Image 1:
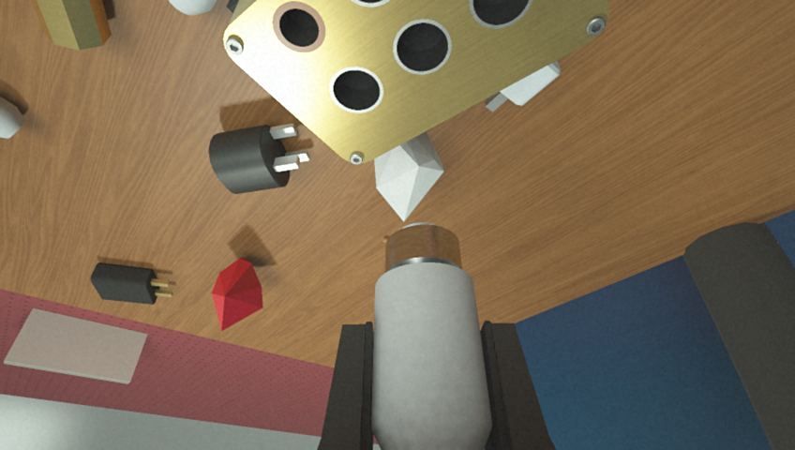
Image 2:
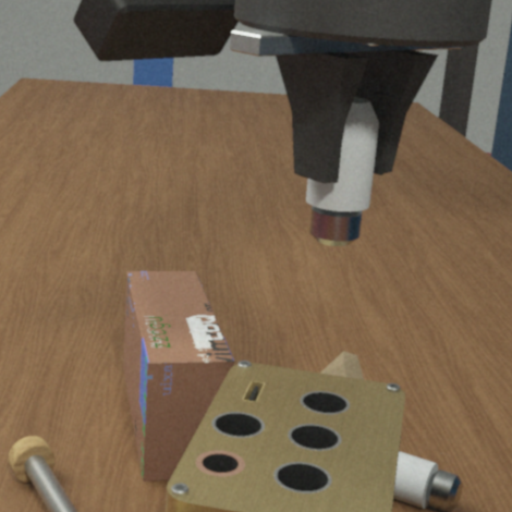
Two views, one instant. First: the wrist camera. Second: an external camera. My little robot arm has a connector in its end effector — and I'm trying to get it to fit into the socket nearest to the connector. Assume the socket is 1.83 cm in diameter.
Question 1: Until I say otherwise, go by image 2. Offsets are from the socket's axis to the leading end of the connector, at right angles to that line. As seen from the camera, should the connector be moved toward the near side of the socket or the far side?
far
